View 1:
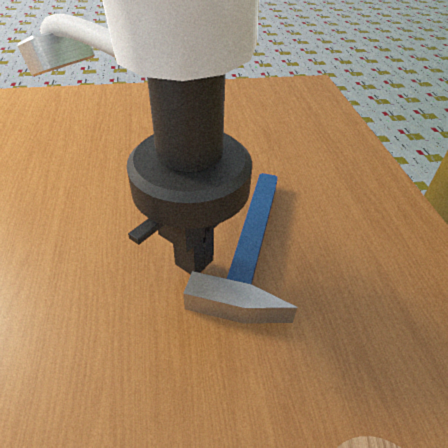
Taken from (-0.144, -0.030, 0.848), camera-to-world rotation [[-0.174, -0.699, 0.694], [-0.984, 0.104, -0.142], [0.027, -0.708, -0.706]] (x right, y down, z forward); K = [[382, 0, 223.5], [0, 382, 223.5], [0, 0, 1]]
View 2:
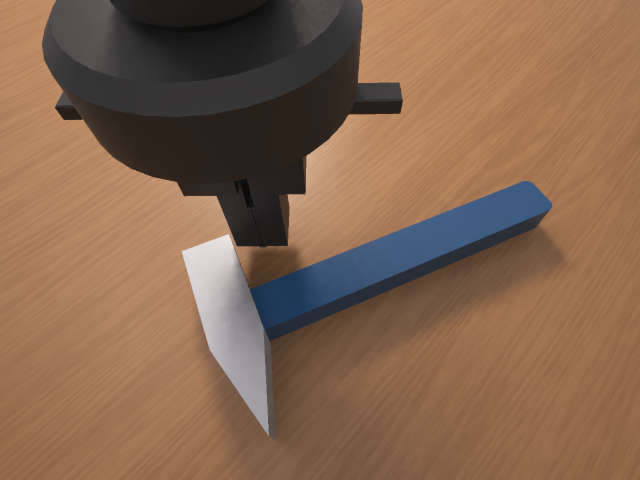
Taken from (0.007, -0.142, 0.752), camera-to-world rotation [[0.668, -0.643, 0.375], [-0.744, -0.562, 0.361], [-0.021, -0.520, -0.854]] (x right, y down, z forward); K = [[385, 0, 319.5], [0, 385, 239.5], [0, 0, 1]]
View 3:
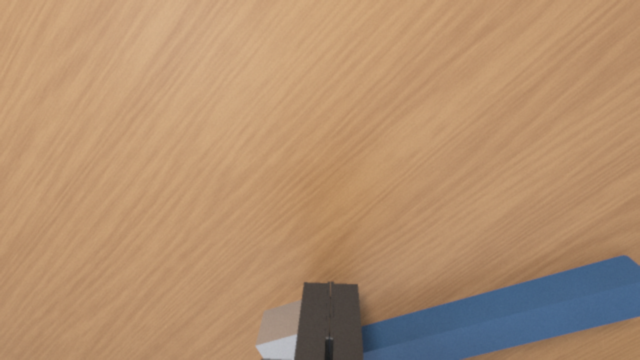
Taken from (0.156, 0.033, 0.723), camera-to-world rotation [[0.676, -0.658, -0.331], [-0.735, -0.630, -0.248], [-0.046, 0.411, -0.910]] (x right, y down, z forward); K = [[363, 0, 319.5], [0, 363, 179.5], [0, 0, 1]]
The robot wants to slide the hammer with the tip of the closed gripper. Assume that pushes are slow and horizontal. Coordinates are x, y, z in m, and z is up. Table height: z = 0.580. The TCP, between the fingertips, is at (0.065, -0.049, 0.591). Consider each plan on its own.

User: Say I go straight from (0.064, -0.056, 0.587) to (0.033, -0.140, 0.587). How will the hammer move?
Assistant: It slides, and turns clockwise by about 65° (seen from above).

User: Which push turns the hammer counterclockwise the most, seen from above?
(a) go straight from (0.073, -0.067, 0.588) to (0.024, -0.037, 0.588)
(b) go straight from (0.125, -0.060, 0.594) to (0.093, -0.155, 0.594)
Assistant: (a)

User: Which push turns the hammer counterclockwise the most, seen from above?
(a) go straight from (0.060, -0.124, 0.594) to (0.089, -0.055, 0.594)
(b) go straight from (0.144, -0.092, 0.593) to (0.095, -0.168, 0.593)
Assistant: (a)

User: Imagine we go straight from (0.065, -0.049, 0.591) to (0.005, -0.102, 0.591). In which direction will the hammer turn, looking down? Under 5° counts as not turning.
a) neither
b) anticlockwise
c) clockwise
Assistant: c
